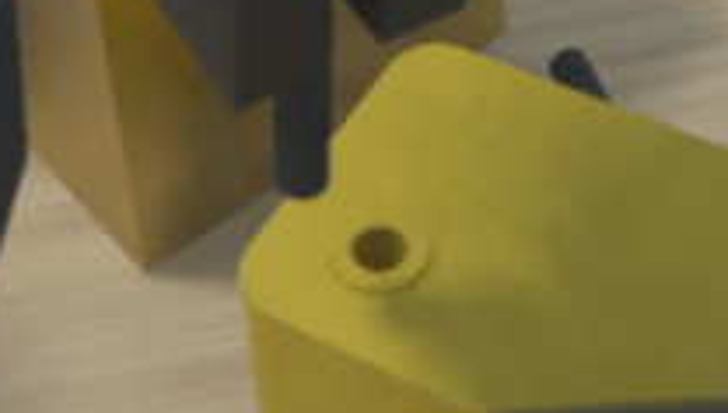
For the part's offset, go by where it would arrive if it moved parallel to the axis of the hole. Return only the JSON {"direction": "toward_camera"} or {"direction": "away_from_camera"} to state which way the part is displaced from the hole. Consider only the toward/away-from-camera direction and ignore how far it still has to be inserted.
{"direction": "toward_camera"}

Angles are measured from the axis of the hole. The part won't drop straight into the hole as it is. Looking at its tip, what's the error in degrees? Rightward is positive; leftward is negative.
-4°

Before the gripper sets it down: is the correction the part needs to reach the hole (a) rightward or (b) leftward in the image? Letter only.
a

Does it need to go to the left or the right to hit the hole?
right
